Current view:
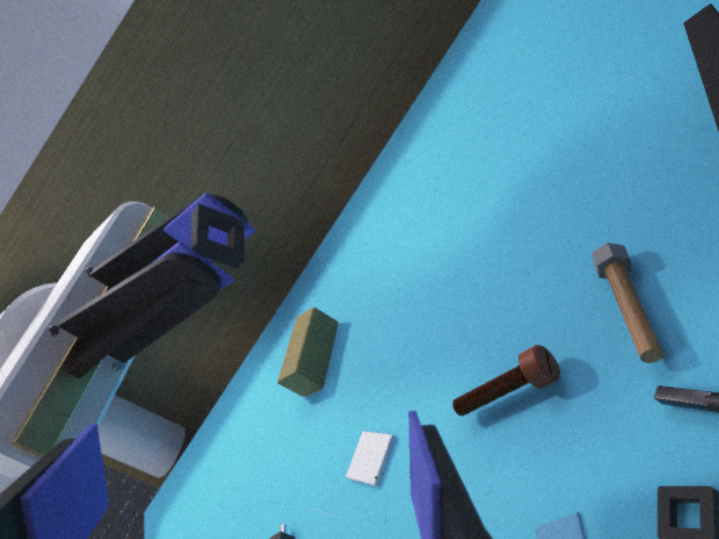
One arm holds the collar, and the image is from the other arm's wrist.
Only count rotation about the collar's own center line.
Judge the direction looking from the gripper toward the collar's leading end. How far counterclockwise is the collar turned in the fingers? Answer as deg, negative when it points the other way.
-18

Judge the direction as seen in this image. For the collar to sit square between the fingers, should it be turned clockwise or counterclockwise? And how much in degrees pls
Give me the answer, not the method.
Clockwise, 18°
